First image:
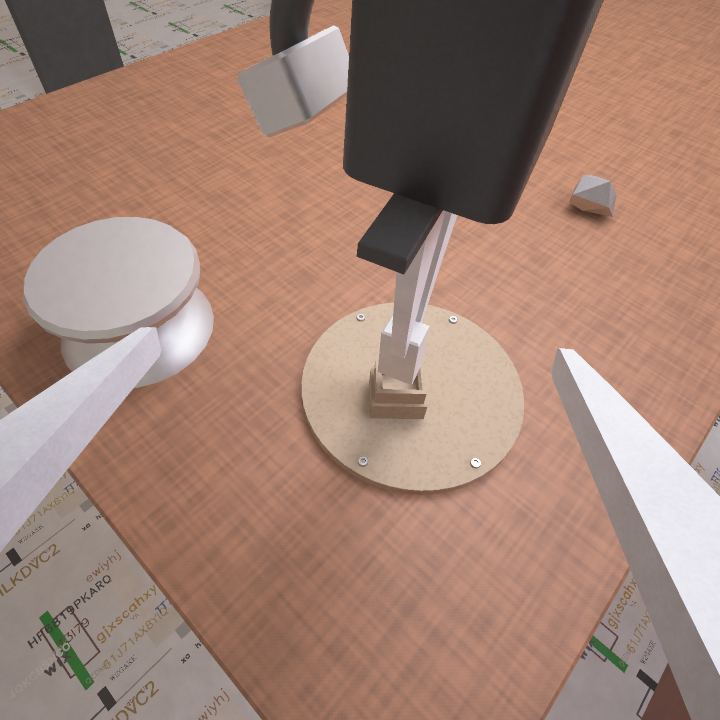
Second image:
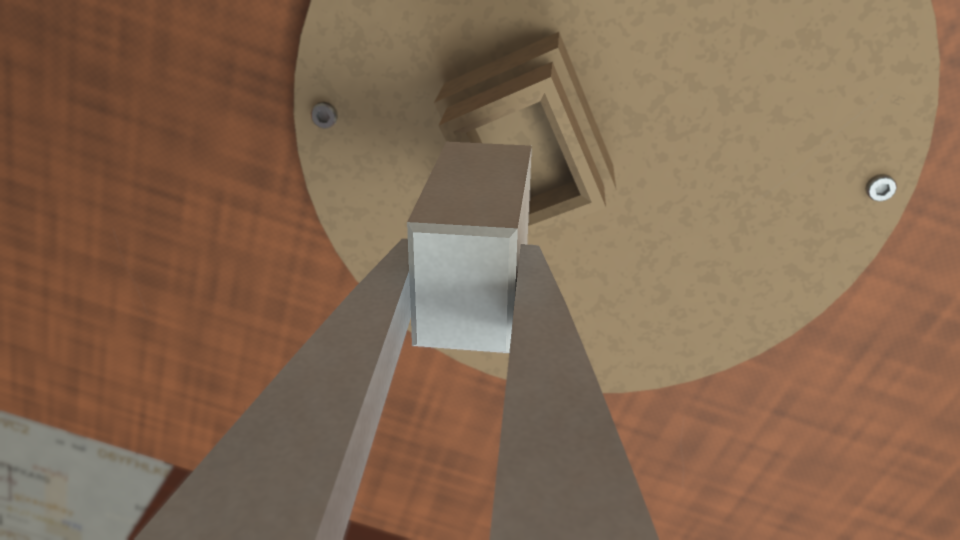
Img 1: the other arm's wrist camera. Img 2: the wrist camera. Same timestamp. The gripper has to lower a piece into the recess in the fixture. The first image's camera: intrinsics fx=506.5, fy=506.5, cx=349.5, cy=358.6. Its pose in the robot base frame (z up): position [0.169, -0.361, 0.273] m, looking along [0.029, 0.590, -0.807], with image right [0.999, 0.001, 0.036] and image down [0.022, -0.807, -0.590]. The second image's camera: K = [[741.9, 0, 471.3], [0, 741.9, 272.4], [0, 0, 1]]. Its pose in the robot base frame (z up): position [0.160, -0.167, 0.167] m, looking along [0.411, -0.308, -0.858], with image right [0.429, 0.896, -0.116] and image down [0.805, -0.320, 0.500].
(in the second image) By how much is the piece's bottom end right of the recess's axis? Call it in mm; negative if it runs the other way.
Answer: -5
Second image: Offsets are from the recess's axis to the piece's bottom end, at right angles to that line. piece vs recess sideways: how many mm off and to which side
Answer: 5 mm, left
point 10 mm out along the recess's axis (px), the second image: (520, 188)
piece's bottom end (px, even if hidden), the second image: (488, 195)
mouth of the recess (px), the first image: (400, 376)
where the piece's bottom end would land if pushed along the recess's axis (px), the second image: (495, 165)
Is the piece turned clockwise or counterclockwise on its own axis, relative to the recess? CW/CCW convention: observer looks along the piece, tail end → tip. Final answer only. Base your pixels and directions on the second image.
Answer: clockwise
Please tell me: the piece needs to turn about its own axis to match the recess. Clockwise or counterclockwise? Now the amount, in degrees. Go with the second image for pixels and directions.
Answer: counterclockwise, 26 degrees
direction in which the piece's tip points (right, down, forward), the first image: [-0.01, 0.59, 0.81]
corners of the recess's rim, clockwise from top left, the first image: (382, 365), (417, 365), (419, 388), (383, 387)
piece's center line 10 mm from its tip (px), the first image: (401, 358)
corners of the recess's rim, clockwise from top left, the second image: (464, 135), (539, 103), (581, 198), (508, 225)
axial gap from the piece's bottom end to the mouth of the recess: 14 mm
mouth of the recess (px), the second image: (523, 167)
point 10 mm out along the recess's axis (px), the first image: (402, 366)
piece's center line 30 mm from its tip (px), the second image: (466, 274)
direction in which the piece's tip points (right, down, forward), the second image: [0.13, -0.48, 0.87]
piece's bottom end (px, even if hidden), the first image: (399, 369)
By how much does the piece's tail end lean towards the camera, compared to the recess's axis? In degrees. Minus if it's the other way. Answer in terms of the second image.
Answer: 1
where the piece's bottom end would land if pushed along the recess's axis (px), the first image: (396, 383)
